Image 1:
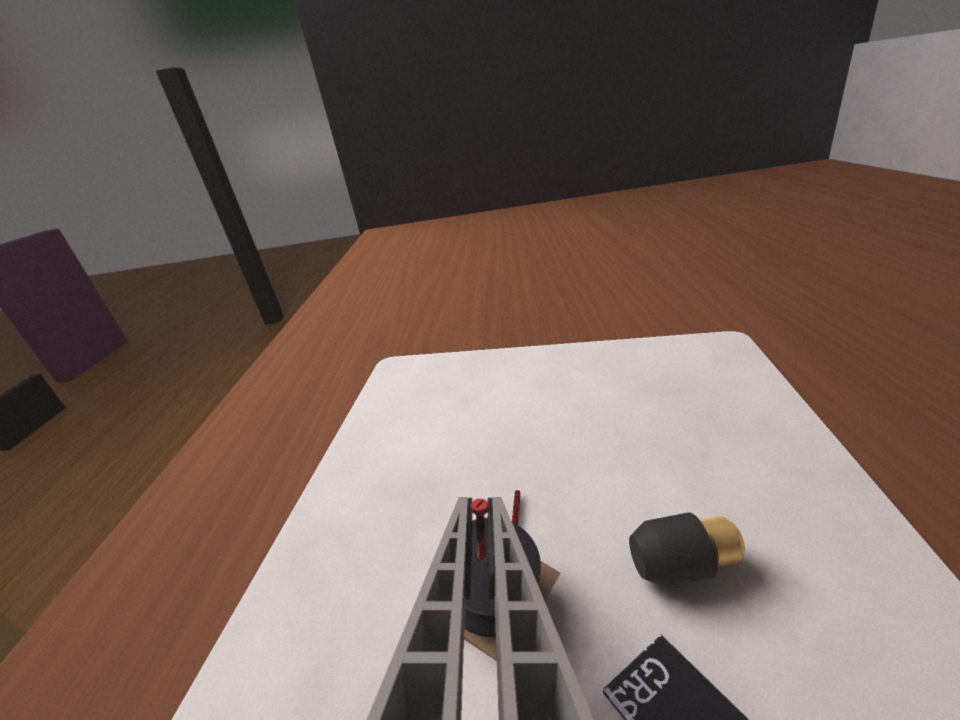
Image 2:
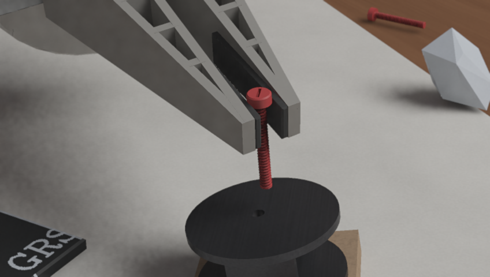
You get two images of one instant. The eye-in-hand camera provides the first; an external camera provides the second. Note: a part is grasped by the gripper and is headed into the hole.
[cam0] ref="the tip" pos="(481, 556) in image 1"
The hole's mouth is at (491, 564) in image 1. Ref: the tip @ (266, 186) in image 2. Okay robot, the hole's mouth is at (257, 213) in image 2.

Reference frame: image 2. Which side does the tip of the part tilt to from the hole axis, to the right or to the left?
Left
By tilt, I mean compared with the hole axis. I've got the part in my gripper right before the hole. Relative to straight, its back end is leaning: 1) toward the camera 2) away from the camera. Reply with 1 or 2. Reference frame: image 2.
1
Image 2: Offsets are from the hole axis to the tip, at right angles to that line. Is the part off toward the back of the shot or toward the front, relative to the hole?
Toward the back
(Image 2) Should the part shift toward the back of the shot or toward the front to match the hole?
Toward the front
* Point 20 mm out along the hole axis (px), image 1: (491, 532)
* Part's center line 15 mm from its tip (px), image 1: (480, 527)
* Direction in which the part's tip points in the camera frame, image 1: [0.03, 0.89, 0.46]
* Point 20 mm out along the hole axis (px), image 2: (244, 139)
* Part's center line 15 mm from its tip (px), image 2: (261, 133)
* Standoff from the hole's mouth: 5.9 mm
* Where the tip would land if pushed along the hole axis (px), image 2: (269, 207)
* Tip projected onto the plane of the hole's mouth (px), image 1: (481, 565)
